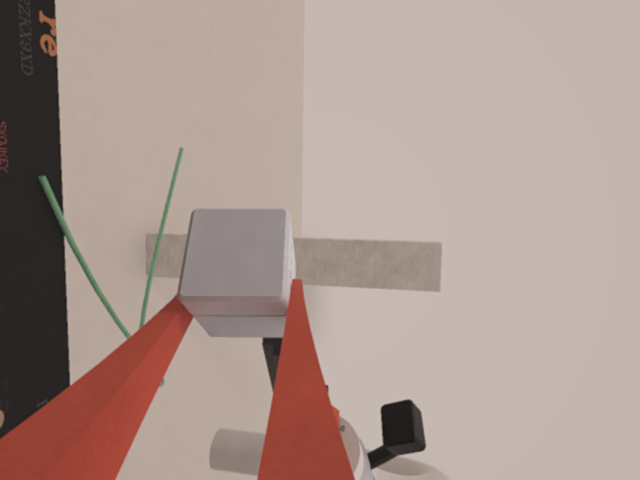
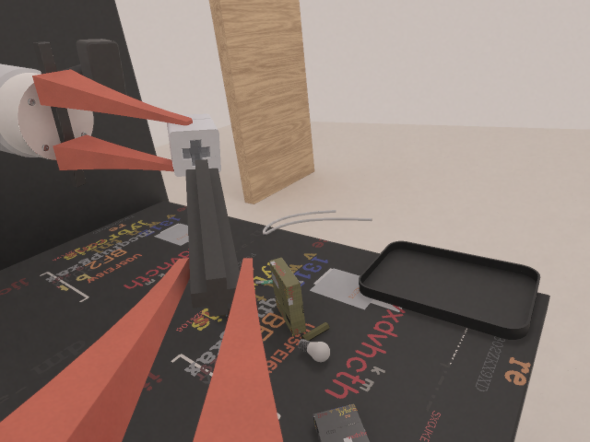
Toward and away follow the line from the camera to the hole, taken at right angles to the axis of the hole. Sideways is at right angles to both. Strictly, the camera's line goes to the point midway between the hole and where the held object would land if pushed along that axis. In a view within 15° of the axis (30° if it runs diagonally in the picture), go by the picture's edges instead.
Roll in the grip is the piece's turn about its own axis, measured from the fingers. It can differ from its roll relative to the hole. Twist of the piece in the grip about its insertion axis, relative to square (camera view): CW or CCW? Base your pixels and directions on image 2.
CW

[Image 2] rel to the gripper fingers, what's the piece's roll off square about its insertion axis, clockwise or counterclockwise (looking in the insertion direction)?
clockwise

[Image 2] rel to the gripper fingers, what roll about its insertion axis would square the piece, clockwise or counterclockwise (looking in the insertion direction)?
counterclockwise

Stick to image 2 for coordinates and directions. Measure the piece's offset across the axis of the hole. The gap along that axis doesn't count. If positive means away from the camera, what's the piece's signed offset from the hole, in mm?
-6.7 mm

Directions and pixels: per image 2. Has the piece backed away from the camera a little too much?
No

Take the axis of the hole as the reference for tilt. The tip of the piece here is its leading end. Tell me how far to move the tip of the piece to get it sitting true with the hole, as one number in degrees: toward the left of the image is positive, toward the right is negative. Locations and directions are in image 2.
5°

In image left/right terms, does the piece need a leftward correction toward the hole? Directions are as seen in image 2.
No
